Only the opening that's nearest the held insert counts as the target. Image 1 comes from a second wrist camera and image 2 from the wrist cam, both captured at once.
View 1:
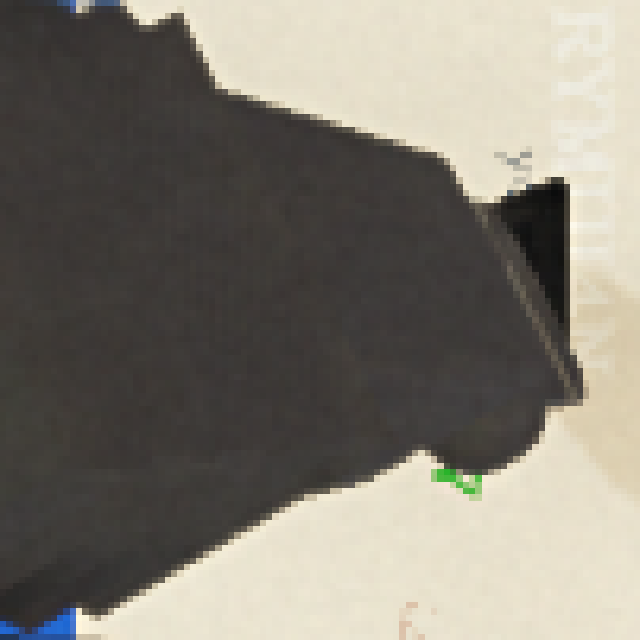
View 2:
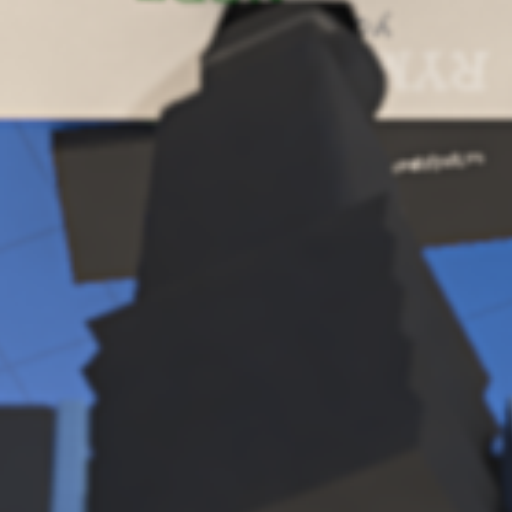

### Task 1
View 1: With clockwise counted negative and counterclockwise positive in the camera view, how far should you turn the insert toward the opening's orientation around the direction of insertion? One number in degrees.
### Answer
-28°
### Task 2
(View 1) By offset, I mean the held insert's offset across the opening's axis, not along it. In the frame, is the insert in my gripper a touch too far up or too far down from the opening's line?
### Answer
down
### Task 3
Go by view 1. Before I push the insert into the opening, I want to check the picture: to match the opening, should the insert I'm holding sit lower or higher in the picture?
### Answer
higher
